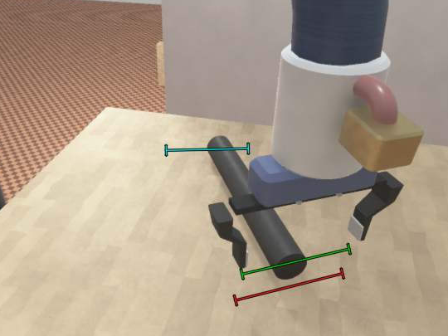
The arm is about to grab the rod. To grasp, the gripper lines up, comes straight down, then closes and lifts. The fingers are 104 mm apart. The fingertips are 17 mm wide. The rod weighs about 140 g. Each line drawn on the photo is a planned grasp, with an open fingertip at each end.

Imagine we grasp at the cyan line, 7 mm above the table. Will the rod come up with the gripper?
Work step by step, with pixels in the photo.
Open fingertips: (166, 150) and (248, 148)
Way in: clear.
The fingers overlap it by 23 mm from their tips.
They only catch its edge, so the first finger pushes it aside.
Answer: No.
